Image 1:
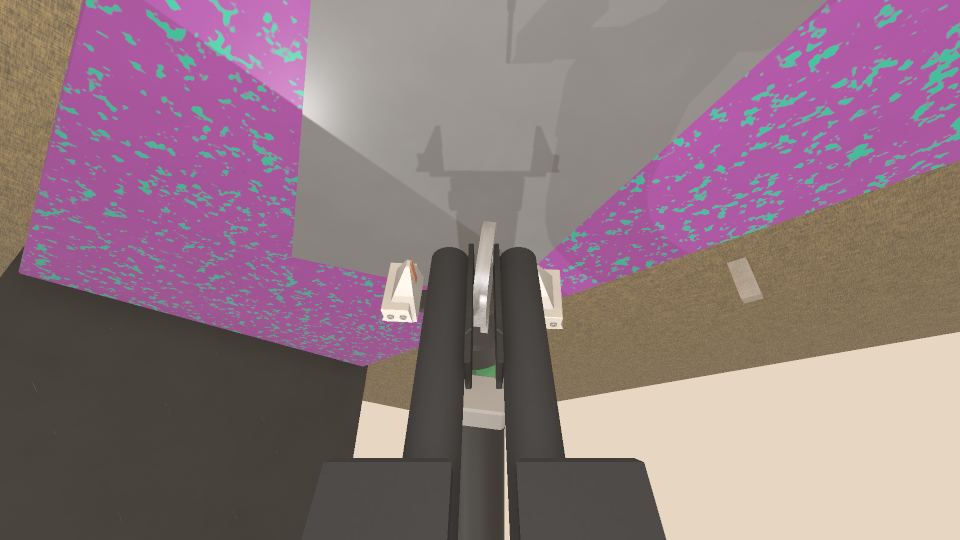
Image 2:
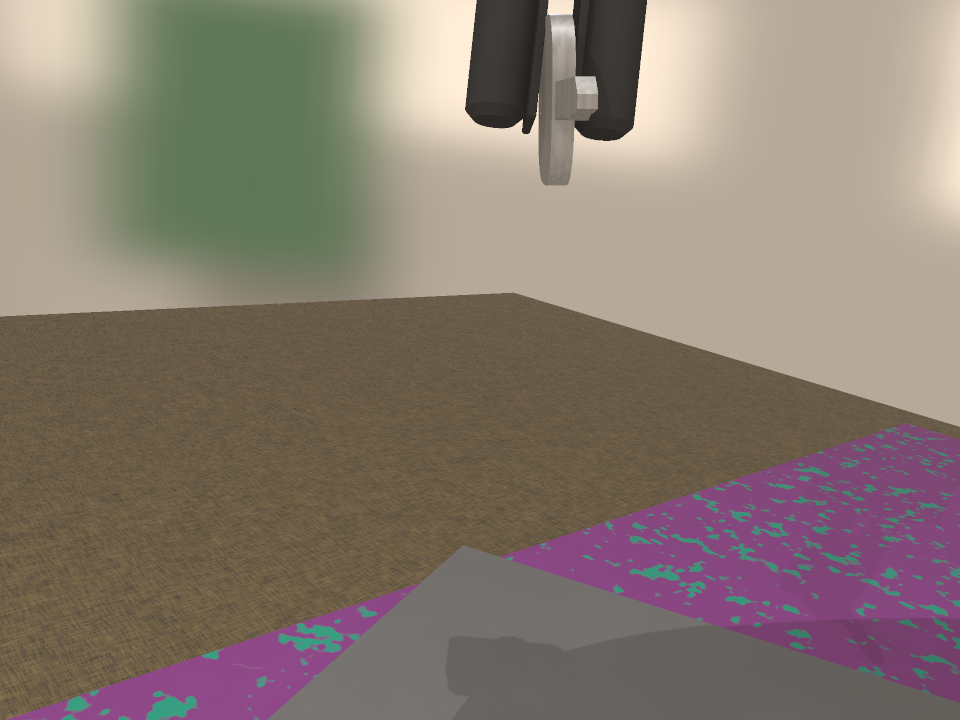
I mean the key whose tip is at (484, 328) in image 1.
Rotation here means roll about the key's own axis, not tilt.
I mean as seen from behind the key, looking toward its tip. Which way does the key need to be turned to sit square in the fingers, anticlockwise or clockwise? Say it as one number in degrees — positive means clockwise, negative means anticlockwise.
-7
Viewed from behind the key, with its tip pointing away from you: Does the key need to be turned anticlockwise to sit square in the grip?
yes
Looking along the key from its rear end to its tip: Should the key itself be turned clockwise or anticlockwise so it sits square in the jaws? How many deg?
anticlockwise, 7°
